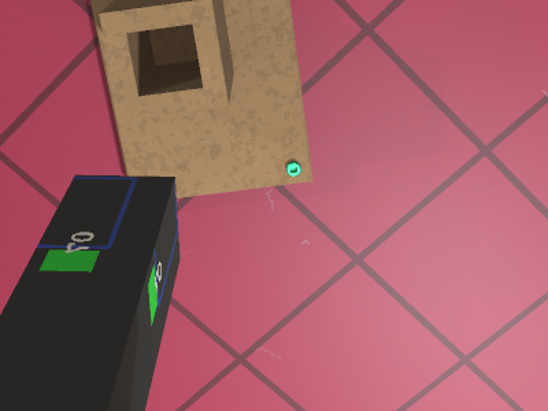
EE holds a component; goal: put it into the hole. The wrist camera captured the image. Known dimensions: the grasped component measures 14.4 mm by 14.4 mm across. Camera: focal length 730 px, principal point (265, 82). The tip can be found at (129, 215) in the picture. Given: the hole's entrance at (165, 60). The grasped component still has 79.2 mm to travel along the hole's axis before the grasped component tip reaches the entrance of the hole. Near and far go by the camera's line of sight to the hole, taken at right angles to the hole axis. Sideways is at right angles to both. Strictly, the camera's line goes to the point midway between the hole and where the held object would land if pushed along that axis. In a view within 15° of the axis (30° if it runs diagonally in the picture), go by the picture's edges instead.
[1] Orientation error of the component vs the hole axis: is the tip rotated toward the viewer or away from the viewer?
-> Toward

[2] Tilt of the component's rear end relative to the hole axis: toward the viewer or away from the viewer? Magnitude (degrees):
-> Away, 7°

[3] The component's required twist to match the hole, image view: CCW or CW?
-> CCW

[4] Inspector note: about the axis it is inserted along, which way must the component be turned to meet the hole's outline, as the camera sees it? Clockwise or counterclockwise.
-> counterclockwise

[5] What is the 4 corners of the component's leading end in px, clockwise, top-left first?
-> (80, 176), (171, 178), (176, 253), (90, 251)

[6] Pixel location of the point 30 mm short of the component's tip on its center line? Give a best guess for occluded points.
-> (73, 370)

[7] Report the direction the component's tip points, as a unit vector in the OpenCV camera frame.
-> [0.04, -0.40, 0.92]

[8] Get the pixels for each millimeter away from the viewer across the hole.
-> 3.8

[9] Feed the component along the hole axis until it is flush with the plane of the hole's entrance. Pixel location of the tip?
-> (186, 70)

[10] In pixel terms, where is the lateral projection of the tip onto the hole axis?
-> (93, 200)
